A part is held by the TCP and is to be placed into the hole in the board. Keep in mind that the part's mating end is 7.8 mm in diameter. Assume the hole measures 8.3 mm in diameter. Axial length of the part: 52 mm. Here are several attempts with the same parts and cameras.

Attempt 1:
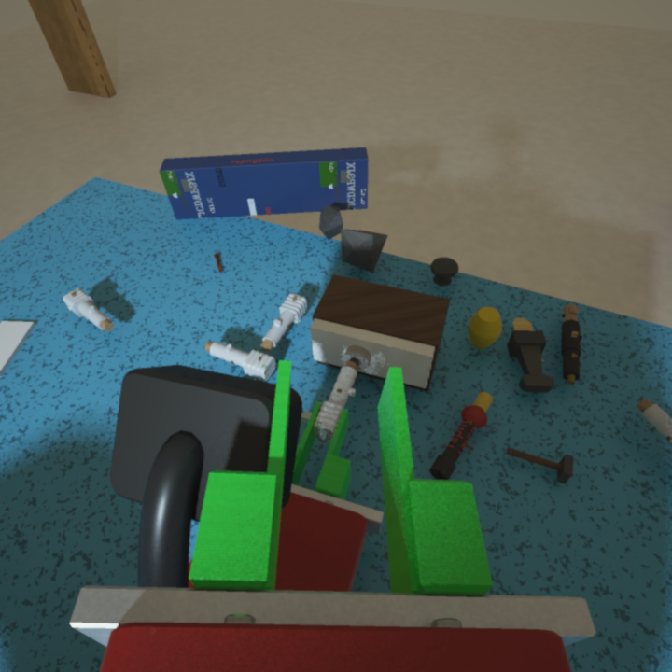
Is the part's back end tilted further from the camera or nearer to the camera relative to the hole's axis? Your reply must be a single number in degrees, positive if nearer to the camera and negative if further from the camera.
0
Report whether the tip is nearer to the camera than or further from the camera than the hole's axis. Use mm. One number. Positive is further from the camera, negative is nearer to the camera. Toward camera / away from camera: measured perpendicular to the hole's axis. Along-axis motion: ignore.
1.0
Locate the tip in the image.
[351, 364]
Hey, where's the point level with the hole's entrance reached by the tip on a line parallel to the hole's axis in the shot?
[353, 361]
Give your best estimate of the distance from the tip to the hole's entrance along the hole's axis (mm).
2.8 mm

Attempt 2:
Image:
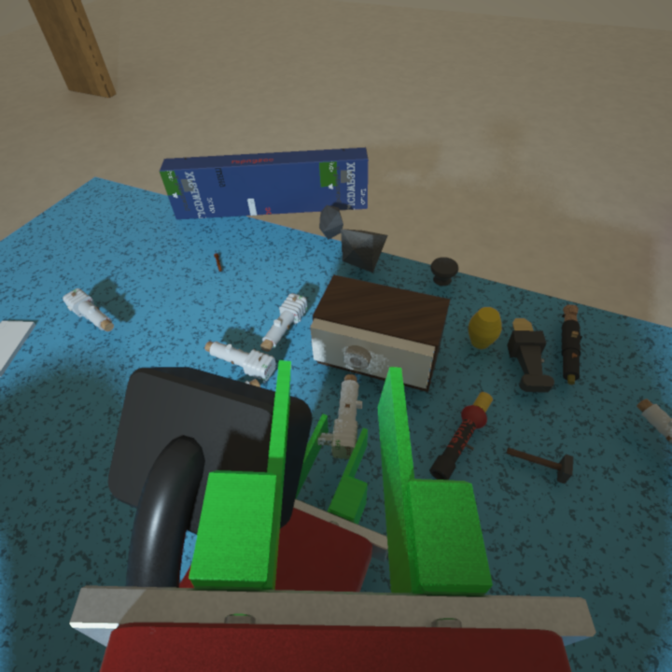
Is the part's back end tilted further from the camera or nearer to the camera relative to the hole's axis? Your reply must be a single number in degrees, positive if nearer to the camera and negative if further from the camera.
6
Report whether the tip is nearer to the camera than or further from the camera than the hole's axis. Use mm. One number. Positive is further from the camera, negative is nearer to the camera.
1.1
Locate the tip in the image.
[350, 378]
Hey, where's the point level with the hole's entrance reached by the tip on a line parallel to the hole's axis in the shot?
[356, 363]
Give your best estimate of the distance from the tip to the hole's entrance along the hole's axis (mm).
12.5 mm

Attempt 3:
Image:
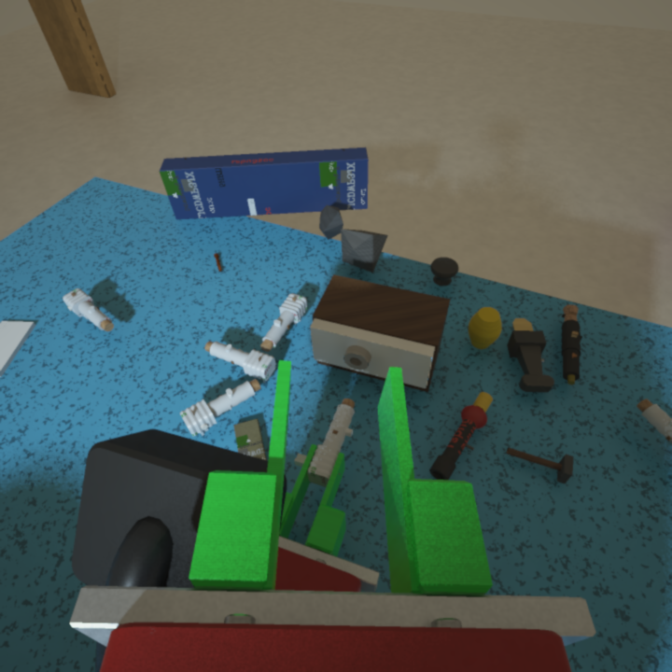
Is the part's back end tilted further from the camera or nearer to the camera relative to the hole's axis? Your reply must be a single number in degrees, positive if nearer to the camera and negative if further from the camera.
0
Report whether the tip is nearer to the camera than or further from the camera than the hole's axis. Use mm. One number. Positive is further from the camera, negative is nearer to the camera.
2.2
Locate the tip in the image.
[348, 402]
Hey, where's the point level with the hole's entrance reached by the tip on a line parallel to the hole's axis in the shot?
[362, 366]
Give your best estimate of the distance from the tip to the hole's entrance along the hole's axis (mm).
28.5 mm
